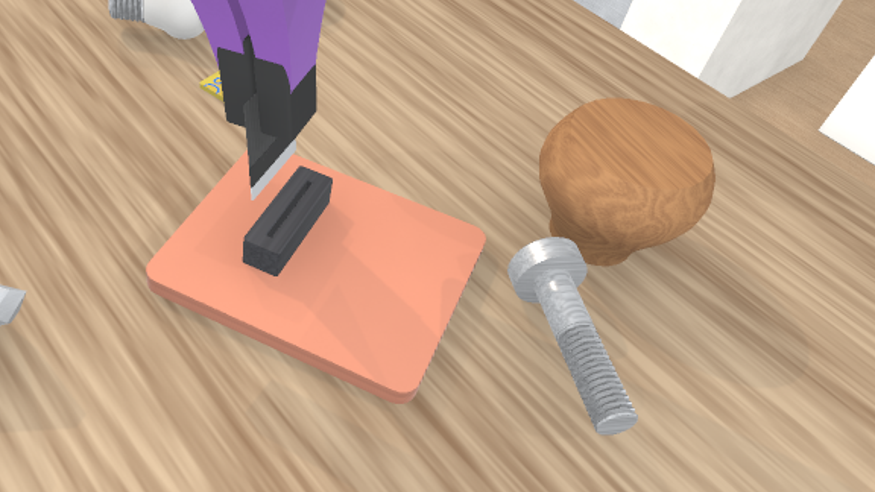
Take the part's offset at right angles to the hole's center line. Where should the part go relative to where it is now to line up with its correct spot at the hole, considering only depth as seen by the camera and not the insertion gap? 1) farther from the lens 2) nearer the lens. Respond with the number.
2
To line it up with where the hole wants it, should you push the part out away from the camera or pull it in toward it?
Pull in
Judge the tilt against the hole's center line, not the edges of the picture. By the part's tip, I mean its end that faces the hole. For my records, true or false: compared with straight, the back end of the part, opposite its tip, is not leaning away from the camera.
False
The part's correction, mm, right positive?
4.8 mm
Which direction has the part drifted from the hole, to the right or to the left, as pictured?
It has drifted to the left.
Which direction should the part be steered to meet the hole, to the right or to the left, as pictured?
It should be steered to the right.
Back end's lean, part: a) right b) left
b
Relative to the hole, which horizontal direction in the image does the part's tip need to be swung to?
Left
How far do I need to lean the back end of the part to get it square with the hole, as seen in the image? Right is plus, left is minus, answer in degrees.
7°
